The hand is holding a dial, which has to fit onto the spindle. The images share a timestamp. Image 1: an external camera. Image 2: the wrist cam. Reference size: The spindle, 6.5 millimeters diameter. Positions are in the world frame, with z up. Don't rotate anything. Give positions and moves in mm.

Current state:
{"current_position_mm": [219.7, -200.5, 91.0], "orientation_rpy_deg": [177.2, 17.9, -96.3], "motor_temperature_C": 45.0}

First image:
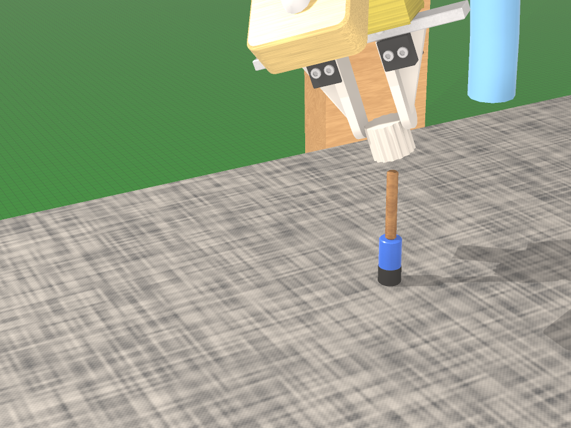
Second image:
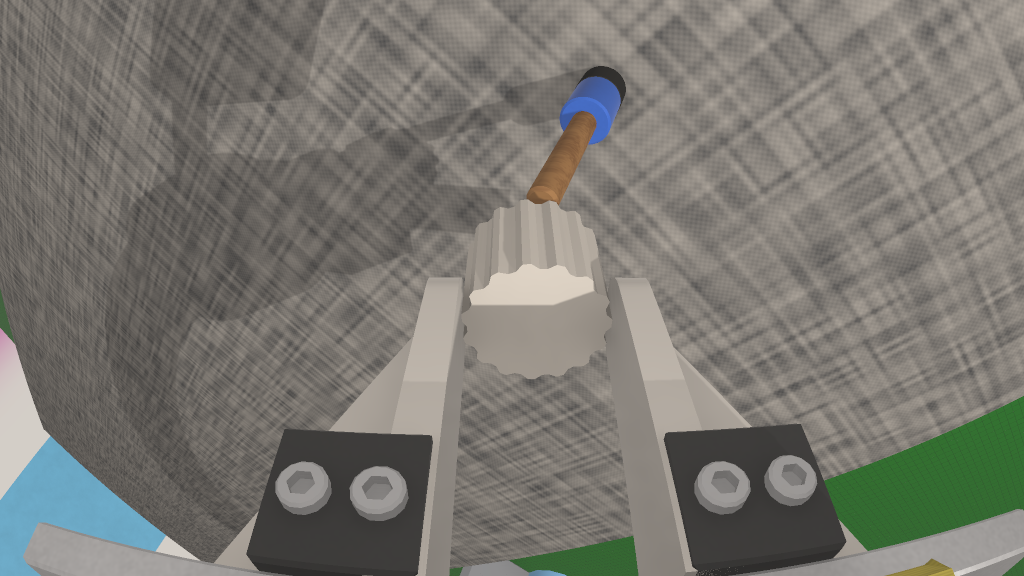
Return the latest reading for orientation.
[177.2, 17.9, -96.3]

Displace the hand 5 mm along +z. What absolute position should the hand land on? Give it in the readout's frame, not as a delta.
[219.7, -200.5, 96.0]
